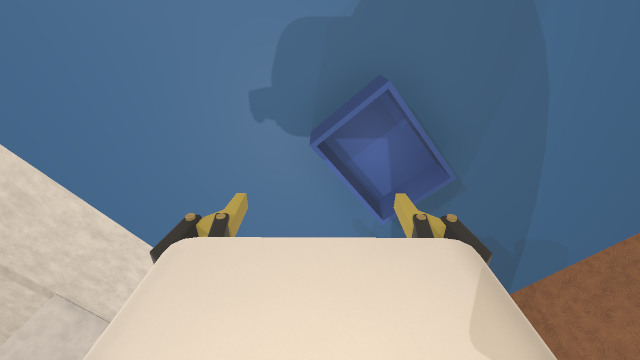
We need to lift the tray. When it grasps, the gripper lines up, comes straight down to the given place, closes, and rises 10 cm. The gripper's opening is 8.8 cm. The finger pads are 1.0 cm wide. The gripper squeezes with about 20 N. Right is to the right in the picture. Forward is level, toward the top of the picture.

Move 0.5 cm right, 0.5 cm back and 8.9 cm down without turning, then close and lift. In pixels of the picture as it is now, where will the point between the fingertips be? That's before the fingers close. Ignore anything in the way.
(327, 153)

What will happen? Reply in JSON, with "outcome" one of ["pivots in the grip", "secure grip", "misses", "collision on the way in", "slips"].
{"outcome": "secure grip"}

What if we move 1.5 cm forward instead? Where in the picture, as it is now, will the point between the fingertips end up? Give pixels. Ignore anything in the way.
(320, 177)

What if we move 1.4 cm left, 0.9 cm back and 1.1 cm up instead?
(297, 223)
